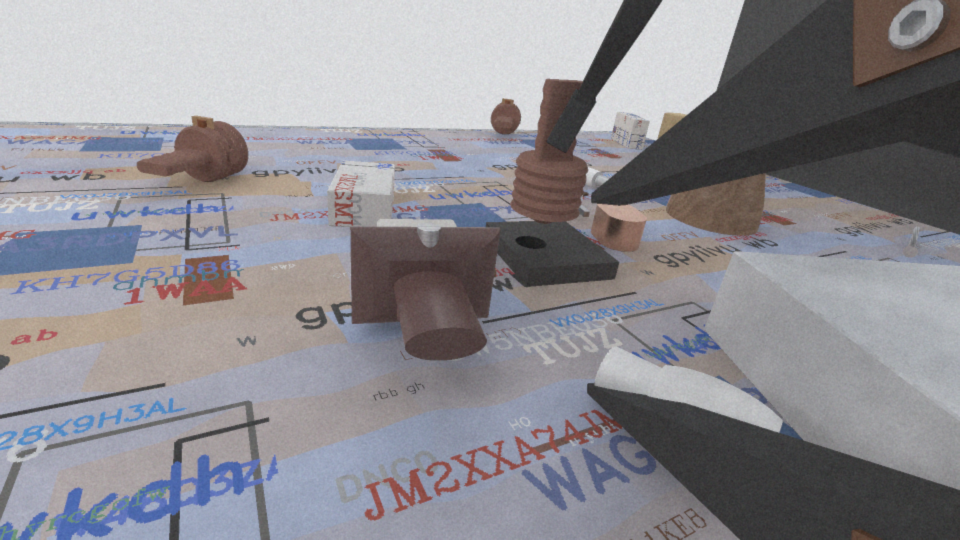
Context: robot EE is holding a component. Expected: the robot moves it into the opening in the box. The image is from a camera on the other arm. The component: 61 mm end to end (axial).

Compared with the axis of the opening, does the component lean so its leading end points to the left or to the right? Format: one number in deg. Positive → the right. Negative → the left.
+0.5
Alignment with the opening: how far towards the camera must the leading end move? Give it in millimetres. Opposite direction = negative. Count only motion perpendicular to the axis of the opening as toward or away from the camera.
-0.3
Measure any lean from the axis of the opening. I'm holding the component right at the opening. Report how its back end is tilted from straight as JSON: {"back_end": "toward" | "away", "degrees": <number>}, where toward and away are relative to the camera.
{"back_end": "toward", "degrees": 2.5}
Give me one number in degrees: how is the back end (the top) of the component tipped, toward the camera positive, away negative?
+2.5°
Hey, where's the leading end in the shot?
(542, 219)
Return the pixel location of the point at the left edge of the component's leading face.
(533, 218)
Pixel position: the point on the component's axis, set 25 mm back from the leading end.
(551, 167)
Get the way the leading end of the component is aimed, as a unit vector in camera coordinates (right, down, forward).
[-0.09, 0.87, 0.48]
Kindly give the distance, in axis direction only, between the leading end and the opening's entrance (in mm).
12.3
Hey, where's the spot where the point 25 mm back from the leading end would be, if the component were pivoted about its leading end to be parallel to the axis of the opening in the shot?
(552, 167)
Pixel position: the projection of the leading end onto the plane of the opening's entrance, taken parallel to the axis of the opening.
(538, 243)
